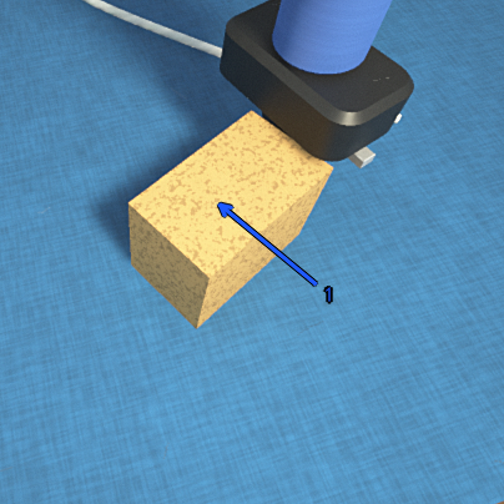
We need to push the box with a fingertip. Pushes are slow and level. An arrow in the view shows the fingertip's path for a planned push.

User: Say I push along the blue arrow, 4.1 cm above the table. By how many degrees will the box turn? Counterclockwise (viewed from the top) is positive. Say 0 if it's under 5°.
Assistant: 0

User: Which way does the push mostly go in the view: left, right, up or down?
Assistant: left

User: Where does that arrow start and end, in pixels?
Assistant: From (315, 283) to (220, 205)
